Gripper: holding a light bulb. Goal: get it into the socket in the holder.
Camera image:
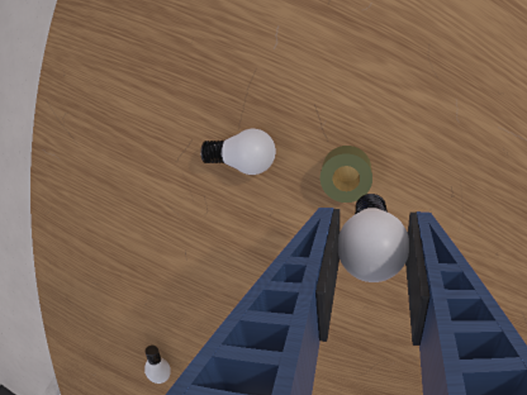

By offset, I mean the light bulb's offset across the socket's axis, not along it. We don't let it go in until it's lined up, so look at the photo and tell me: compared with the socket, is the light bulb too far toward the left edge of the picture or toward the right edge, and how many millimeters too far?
Toward the right edge, 10.2 mm

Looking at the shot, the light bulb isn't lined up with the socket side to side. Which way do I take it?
Left
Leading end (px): [370, 206]

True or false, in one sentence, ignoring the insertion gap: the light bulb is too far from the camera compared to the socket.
False, it is not too far from the camera.

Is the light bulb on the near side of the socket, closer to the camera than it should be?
Yes
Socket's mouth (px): [346, 178]
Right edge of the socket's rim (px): [359, 178]

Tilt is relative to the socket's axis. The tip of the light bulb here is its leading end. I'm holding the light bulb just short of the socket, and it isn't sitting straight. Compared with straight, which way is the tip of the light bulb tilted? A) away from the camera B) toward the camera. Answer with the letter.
B
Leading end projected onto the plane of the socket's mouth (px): [367, 169]
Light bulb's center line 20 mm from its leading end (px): [372, 235]
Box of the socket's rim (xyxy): [332, 166, 359, 191]
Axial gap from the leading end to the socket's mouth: 42.2 mm
